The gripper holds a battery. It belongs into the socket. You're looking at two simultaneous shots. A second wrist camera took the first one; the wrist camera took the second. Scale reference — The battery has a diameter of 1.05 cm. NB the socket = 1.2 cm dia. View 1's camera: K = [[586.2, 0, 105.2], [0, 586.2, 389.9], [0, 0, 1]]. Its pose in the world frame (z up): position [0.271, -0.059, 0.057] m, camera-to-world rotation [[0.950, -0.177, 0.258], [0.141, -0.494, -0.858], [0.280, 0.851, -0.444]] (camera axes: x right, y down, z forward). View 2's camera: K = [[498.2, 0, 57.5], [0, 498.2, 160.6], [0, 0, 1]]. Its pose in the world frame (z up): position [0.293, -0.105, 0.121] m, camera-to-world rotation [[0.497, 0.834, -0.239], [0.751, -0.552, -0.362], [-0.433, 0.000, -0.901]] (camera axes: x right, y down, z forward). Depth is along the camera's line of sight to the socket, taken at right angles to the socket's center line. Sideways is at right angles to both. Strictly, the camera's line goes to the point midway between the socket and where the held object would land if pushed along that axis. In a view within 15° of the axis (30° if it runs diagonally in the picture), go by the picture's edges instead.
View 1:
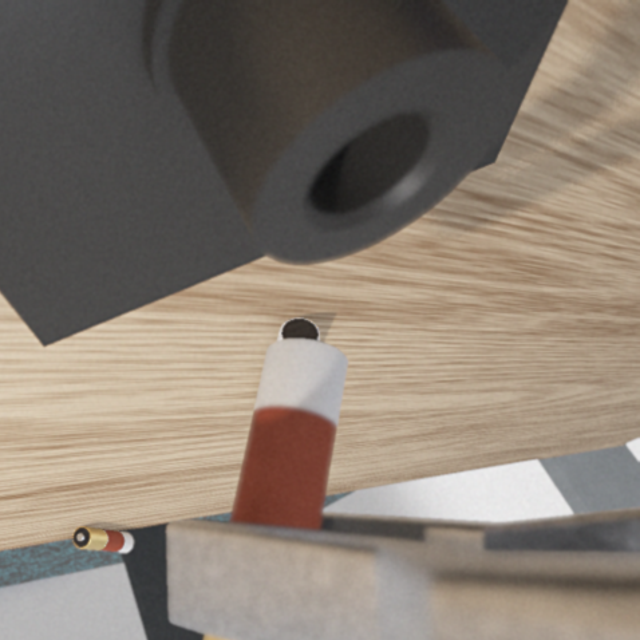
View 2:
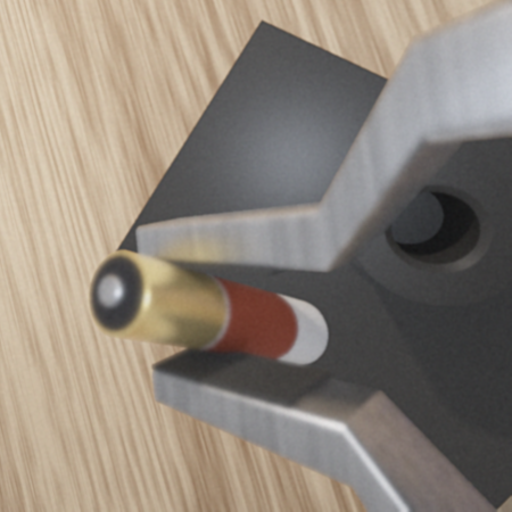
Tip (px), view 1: (306, 355)
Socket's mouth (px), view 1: (374, 176)
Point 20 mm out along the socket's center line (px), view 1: (492, 345)
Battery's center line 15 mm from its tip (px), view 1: (286, 459)
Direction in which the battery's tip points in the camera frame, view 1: [0.28, -0.91, 0.31]
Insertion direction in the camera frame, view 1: [-0.28, -0.85, 0.44]
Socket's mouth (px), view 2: (436, 228)
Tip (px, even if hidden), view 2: (297, 331)
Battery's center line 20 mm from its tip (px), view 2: (229, 316)
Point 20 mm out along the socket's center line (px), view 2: (476, 248)
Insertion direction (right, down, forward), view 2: [0.43, 0.00, 0.90]
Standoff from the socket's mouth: 3.8 mm
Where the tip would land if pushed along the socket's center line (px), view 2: (297, 325)
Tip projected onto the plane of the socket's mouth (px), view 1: (294, 332)

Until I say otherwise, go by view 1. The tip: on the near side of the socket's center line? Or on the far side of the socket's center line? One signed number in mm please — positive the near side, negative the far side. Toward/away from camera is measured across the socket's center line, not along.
-22.7

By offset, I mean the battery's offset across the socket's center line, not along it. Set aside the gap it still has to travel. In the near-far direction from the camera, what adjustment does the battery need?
Move it nearer the camera.

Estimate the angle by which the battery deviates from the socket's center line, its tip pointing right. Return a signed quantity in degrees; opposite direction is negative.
31
